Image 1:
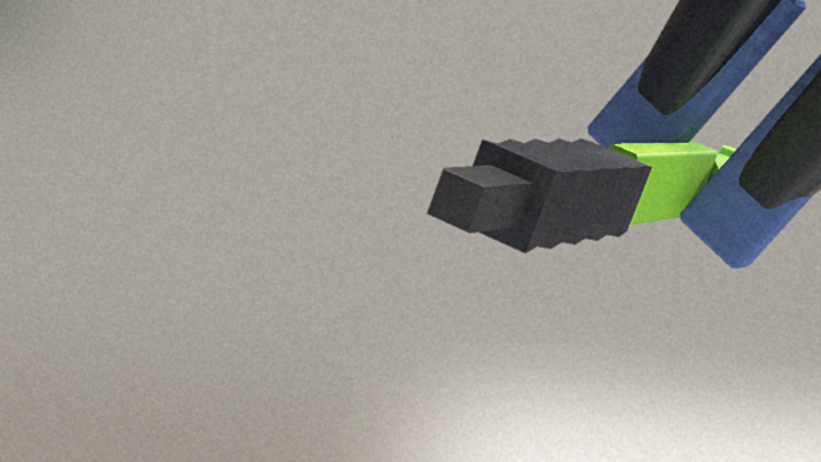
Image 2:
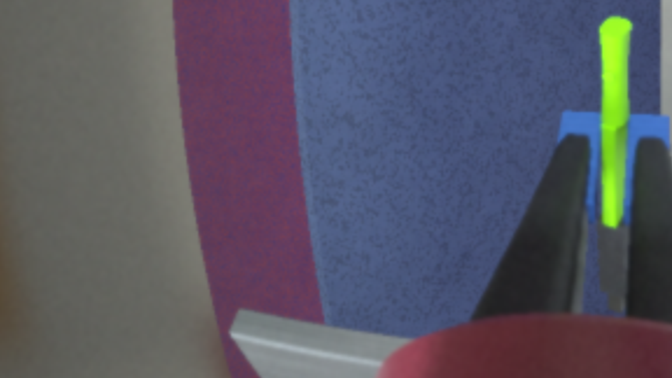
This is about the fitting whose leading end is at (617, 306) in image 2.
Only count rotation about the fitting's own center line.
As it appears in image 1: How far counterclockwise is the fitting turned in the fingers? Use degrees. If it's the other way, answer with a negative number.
+20

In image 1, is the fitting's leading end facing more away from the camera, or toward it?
Toward
